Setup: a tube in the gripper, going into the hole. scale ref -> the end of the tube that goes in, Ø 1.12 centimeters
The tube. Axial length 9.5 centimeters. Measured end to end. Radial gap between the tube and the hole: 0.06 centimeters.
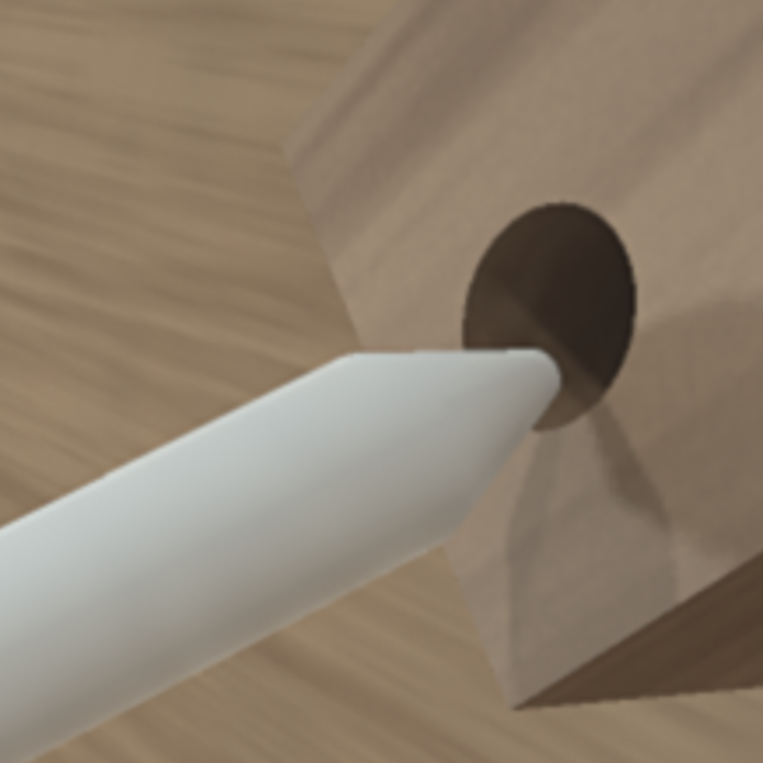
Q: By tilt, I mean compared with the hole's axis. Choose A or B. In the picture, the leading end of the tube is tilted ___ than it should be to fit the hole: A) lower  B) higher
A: B
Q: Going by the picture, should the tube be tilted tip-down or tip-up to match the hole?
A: tip-down
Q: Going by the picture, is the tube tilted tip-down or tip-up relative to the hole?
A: tip-up
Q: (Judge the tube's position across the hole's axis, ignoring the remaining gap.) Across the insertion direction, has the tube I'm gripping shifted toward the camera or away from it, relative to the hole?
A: It has shifted toward the camera.
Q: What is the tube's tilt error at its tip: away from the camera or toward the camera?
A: The tip is off by 2° toward the camera.
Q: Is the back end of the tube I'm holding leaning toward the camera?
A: No.
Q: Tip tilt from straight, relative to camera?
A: 2° toward the camera.
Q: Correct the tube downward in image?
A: No
